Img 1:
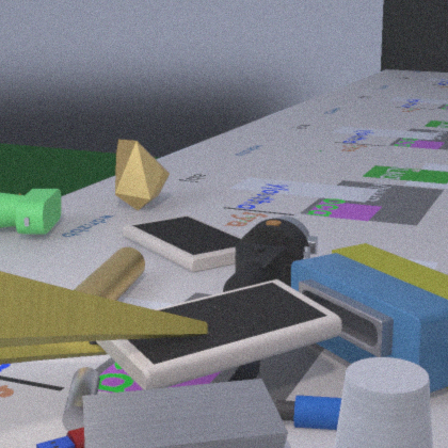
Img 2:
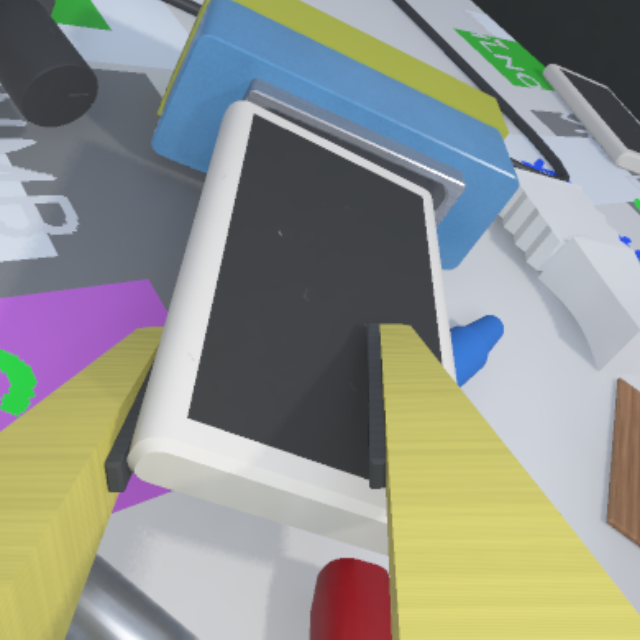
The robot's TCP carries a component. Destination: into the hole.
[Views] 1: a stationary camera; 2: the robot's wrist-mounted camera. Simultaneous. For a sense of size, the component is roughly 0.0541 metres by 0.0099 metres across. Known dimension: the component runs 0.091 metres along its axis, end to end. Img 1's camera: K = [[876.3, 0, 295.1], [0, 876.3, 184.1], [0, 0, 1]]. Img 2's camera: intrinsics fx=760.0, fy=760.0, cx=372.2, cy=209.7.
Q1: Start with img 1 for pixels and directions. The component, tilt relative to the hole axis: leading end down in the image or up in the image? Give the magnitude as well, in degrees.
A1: Up, 1.3°
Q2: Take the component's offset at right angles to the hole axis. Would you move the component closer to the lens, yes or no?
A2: Yes
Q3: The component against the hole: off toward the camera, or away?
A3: away
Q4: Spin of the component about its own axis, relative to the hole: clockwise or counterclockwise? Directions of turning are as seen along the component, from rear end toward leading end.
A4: Clockwise
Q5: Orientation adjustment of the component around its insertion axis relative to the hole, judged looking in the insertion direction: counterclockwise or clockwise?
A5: counterclockwise
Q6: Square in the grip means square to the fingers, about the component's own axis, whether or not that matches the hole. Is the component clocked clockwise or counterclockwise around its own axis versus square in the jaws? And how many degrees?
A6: Clockwise, 31.1°
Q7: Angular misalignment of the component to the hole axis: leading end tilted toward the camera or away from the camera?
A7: Toward
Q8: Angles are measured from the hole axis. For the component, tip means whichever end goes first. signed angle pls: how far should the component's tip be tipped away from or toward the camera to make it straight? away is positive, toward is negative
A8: +2.1°
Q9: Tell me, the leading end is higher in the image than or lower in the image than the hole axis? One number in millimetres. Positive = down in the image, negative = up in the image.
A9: -8.3
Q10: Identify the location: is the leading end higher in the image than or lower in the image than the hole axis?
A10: Higher
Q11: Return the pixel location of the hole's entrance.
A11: (336, 317)
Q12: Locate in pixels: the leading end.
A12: (308, 305)
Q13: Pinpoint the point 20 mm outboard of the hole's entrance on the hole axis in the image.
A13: (301, 326)
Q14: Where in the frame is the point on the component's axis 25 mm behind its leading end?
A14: (261, 318)
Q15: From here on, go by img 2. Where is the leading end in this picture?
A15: (331, 160)
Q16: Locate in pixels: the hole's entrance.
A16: (349, 166)
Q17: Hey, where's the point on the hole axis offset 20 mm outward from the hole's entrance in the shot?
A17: (351, 211)
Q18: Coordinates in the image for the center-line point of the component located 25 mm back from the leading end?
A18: (328, 225)
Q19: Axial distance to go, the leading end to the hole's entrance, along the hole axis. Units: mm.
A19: 10.6 mm
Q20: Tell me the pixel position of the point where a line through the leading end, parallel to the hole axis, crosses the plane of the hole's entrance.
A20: (331, 137)
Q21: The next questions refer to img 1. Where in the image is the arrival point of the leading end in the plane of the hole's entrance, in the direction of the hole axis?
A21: (326, 301)
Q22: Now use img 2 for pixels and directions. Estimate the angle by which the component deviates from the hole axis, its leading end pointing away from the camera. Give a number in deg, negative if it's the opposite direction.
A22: -1.2
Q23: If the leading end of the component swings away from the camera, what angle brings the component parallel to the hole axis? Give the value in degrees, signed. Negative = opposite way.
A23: 1.2
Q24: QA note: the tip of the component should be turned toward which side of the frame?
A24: Left
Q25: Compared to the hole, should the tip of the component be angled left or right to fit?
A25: Left.
